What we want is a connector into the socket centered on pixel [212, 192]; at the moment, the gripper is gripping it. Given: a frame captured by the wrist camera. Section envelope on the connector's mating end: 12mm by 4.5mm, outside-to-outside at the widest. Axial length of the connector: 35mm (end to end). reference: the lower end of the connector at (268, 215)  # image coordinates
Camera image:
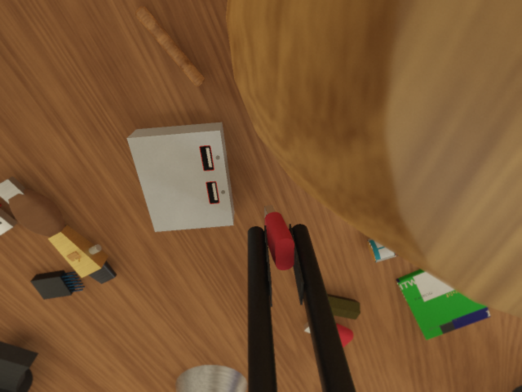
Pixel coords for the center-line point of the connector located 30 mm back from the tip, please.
(282, 248)
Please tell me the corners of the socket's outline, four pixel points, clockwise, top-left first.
(206, 182), (215, 181), (219, 202), (210, 203)
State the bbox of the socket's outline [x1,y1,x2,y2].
[206, 181, 219, 203]
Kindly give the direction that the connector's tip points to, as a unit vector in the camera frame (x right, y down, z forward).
[-0.17, -0.41, 0.90]
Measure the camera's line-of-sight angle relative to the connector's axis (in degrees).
30.4 degrees
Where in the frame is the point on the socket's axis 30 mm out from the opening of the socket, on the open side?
(205, 227)
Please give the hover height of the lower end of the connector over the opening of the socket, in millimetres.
2.5 mm
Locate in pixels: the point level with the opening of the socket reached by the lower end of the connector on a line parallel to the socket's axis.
(268, 212)
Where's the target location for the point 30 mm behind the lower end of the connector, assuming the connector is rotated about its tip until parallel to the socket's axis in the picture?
(273, 253)
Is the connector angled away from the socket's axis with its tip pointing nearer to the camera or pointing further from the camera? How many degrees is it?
Further, 5.1 degrees
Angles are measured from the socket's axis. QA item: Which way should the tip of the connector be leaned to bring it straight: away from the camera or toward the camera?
The tip should be leaned 5.1° toward the camera.
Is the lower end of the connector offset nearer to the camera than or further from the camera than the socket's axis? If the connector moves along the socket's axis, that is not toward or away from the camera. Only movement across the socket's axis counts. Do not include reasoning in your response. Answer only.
Further
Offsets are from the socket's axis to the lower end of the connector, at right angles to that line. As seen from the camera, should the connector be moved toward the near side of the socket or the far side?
near
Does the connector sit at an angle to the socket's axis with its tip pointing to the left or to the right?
Left
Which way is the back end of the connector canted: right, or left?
It's canted right.
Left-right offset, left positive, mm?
-28.9 mm
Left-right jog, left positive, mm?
28.9 mm
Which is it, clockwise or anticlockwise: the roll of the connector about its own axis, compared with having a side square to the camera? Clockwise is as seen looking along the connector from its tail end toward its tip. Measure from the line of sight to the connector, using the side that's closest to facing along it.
Clockwise
